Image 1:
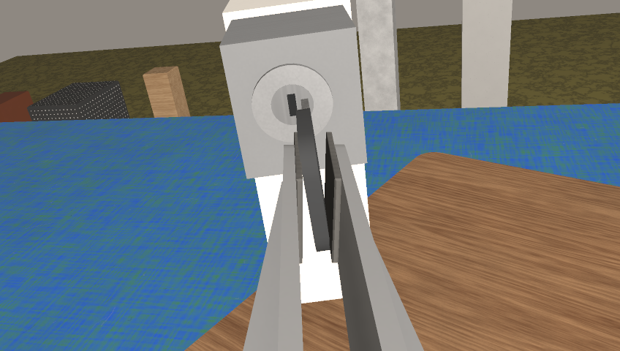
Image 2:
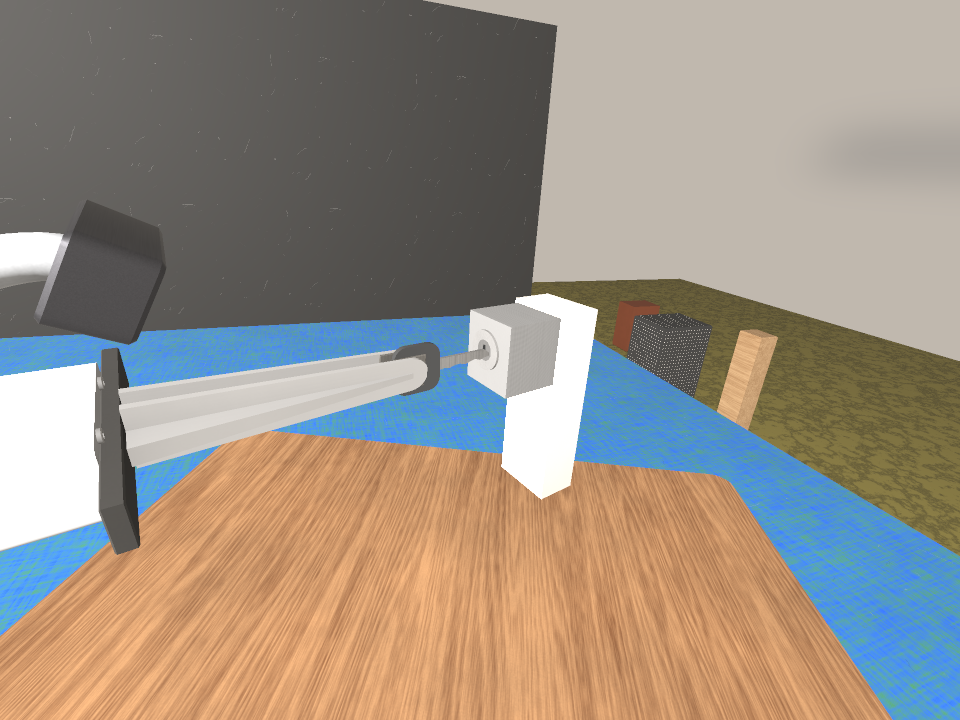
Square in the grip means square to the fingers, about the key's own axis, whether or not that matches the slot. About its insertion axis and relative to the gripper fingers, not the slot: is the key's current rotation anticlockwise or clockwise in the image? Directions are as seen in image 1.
anticlockwise

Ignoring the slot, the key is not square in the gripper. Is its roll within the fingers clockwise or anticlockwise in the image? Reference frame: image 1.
Anticlockwise

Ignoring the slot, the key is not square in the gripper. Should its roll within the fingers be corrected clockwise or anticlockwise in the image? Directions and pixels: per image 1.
Clockwise

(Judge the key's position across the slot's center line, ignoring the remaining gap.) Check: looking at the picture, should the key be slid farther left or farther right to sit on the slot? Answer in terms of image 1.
Farther left

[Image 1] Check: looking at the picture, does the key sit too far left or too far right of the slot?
Too far right

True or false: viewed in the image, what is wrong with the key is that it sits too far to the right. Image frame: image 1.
True
